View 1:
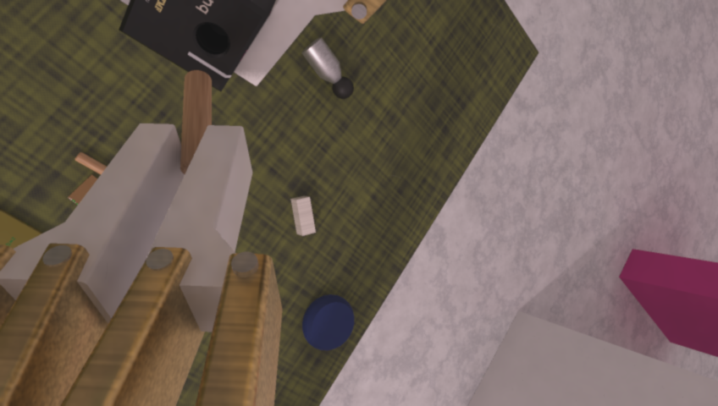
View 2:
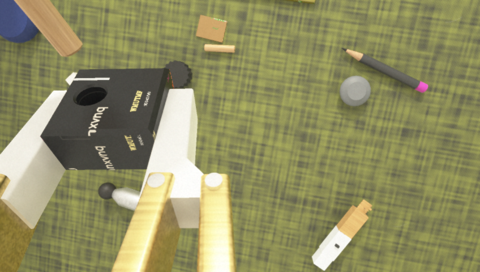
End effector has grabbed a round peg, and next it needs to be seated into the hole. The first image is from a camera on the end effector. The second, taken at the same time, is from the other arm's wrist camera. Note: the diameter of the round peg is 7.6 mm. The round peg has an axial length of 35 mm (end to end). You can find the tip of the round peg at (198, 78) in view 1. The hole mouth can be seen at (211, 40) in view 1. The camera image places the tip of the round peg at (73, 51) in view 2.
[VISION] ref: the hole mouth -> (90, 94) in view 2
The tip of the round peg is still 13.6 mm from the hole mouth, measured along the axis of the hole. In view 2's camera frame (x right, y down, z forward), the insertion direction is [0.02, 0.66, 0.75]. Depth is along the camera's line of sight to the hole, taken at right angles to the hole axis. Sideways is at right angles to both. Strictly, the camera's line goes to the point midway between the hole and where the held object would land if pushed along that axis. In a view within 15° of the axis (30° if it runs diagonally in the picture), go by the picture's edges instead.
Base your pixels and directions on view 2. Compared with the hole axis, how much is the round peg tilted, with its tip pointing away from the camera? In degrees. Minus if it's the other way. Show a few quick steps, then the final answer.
If it were straight, the round peg would be seen about 62° from end-on
It's seen about 74° from end-on
Its tail end leans 74 - 62 = 12° farther from the camera, so its tip points closer to the camera
So: -12
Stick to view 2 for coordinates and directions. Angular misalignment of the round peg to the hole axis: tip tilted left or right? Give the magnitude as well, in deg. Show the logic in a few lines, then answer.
Tip at (73, 51)
10 mm back along its center line: (50, 22)
If it were straight, that would be at (58, 21)
The difference has a component of 8.2 px left
At about 3.65 px/mm, that's 8.2 / 3.65 = 2.2 mm
Its tail end leans asin(2.2 / 10) = 13° that way, so its tip points right
So: Right, 13°
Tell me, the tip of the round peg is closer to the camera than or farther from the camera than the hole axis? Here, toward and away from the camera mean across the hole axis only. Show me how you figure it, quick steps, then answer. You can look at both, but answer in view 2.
View 2: tip at (73, 51), hole at (90, 94)
View 1: tip at (198, 78), hole at (211, 40)
Let g be the gap along the axis, d the offset away from view 2's camera, and s the offset to the right in view 2
s ≈ 1.2 mm
In view 2 it looks 14.4 mm out along the axis: 0.82 g + 0.57 d = 14.4
In view 1 it looks 2.3 mm across the axis (right is positive): 0.57 d - 0.82 s = 2.3
Solving: g = 13.6 mm, d = 5.8 mm
So: Farther
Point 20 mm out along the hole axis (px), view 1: (192, 72)
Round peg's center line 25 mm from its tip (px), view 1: (196, 142)
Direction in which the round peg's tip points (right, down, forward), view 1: [-0.17, -0.83, 0.53]
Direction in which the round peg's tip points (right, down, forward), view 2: [0.32, 0.66, 0.68]
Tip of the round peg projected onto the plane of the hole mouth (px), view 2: (89, 84)
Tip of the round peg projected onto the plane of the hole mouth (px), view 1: (210, 57)
